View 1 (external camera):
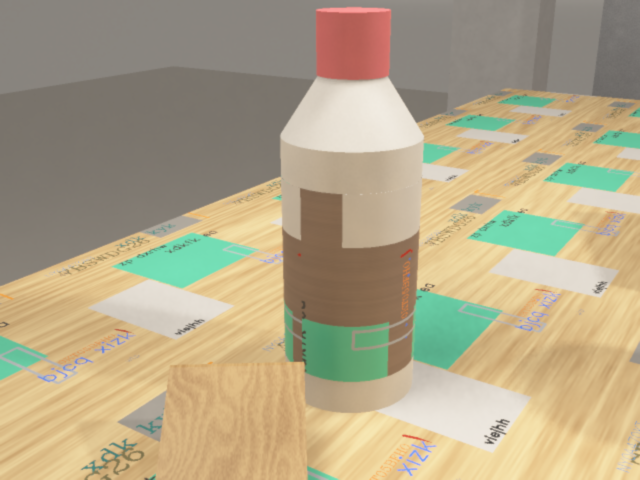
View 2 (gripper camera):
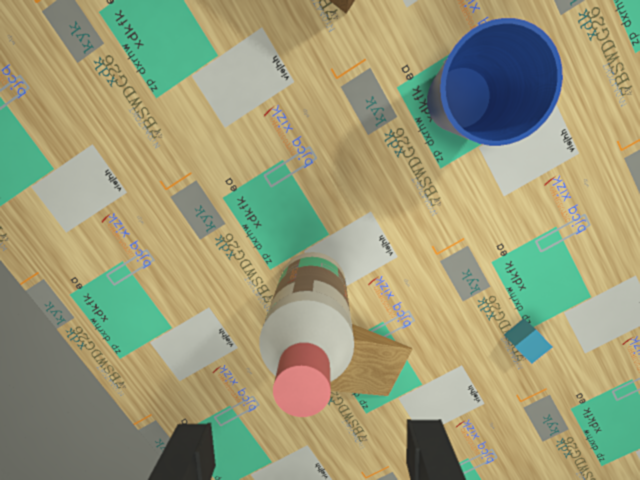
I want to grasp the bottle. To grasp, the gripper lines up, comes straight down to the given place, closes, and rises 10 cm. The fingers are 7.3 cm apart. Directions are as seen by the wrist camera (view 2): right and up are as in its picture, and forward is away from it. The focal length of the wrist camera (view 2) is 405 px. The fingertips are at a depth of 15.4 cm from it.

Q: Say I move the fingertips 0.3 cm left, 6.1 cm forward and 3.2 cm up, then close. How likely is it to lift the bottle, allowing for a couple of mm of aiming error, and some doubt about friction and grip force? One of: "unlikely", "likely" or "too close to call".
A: unlikely
